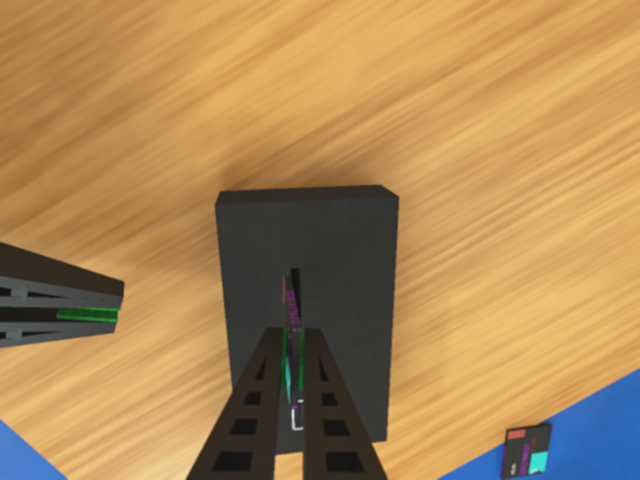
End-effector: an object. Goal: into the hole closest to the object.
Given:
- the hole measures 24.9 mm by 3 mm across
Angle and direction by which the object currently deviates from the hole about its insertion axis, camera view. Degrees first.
3.4° clockwise
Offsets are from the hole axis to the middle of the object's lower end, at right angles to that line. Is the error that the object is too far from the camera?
No
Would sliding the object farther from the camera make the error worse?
No
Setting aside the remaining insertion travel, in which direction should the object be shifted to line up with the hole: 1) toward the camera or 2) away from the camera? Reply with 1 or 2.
2
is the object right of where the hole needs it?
no
